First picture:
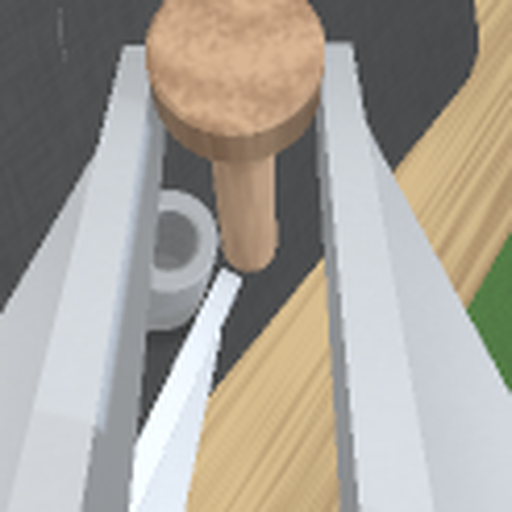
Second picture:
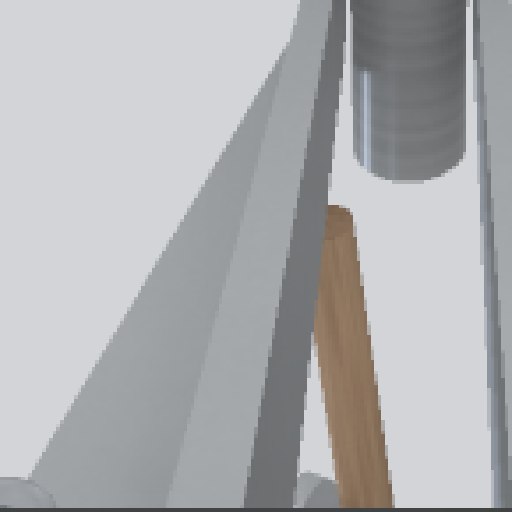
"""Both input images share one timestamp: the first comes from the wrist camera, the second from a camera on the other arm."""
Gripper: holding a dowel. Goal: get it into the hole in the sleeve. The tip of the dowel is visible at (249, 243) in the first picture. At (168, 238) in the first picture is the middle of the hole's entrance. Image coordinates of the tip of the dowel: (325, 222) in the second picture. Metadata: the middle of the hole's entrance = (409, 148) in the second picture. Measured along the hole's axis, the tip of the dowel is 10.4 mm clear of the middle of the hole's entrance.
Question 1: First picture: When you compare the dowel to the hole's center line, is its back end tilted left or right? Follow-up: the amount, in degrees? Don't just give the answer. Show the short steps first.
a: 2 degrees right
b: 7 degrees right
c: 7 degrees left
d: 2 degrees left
Tip at (249, 243)
50 mm back along its center line: (237, 78)
If it were straight, that would be at (305, 85)
The difference has a component of 68.0 px left
At about 11.2 px/mm, that's 68.0 / 11.2 = 6.1 mm
Its back end leans asin(6.1 / 50) = 7° that way, so its tip points right
=> c

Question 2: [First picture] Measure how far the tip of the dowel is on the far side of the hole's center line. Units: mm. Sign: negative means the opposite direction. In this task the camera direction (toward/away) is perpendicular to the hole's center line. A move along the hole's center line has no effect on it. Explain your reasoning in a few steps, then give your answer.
The first picture: tip at (249, 243), hole at (168, 238)
The second picture: tip at (325, 222), hole at (409, 148)
Let g be the gap along the axis, d the offset away from the first picture's camera, and s the offset to the right in the first picture
s ≈ 9.9 mm
In the first picture it looks 0.9 mm out along the axis: 0.27 g + 0.96 d - 0.1 s = 0.9
In the second picture it looks 7.9 mm out along the axis: 0.82 g - 0.55 d - 0.13 s = 7.9
Solving: g = 10.5 mm, d = -1.0 mm
=> -1.0
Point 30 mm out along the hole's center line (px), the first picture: (182, 159)
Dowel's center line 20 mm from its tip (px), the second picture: (347, 372)
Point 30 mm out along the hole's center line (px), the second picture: (410, 371)
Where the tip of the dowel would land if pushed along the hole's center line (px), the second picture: (323, 142)
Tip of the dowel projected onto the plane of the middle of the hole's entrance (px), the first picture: (241, 267)

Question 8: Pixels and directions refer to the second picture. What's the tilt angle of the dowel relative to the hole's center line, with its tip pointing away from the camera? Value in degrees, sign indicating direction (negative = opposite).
+3

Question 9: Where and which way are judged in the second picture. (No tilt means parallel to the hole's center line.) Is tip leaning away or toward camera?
away
